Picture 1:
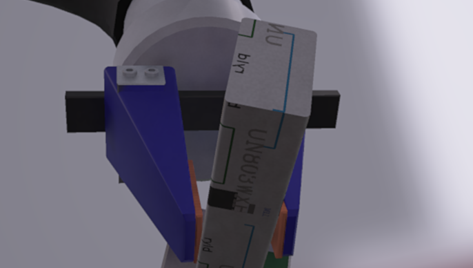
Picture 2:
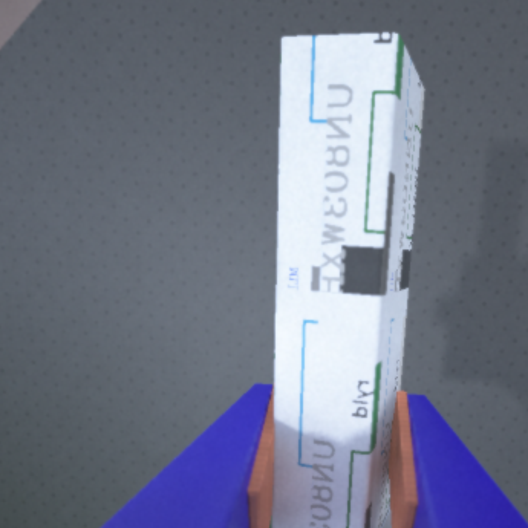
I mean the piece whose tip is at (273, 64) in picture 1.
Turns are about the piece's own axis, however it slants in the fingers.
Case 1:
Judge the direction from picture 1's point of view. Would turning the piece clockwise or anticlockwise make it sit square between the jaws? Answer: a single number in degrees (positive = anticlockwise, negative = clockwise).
+15
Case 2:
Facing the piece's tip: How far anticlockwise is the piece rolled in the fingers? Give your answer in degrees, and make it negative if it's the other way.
-15
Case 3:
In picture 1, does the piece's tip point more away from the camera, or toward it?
toward
